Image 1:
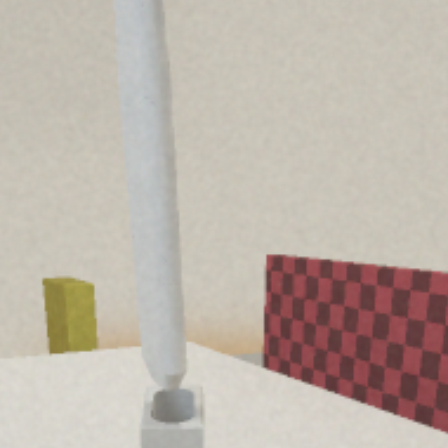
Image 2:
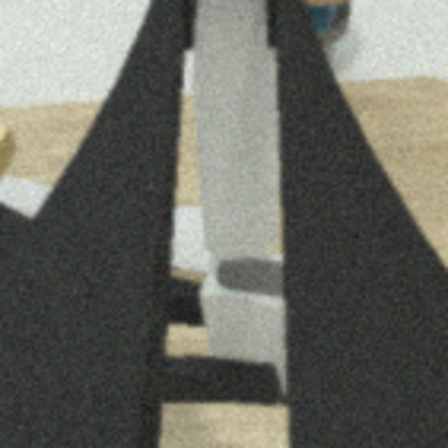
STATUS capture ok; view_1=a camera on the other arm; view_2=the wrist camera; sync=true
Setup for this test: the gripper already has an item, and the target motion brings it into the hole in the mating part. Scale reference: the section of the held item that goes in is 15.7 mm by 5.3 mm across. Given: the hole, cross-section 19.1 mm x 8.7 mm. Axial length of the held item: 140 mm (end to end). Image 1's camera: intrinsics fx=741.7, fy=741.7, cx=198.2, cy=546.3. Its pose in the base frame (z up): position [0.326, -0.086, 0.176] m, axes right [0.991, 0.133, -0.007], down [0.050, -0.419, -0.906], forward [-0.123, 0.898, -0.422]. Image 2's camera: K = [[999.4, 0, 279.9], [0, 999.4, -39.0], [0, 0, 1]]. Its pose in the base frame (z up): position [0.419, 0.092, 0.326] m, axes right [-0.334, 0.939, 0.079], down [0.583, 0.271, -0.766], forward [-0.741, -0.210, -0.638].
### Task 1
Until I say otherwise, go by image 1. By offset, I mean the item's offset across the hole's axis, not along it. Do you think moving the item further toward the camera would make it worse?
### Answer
Yes
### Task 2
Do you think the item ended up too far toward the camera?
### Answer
Yes
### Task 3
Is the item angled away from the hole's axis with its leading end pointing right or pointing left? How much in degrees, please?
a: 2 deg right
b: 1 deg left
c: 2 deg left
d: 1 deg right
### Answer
a
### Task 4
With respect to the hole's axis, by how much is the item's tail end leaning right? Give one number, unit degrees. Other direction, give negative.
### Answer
-2
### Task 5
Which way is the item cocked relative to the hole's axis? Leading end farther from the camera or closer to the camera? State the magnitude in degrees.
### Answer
Closer, 2 deg
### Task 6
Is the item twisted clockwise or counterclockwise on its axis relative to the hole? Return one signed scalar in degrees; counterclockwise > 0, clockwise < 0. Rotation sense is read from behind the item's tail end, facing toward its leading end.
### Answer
+22
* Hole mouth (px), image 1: (173, 404)
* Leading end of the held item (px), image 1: (165, 383)
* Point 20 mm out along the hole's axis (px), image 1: (170, 304)
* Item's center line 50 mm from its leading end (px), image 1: (143, 83)
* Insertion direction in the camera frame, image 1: [0.01, 0.85, 0.53]
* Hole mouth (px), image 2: (259, 276)
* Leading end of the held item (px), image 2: (242, 251)
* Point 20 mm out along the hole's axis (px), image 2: (253, 217)
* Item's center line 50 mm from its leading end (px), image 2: (235, 78)
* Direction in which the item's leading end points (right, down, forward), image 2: [0.00, 0.80, 0.59]
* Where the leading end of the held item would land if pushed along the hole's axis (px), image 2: (244, 268)
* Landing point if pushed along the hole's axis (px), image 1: (166, 411)
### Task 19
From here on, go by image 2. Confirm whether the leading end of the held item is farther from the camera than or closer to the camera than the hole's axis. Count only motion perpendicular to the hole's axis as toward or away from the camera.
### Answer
Farther
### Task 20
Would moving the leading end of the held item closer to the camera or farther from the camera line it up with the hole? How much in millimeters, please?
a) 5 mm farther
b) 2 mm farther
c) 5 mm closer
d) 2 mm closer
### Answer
d
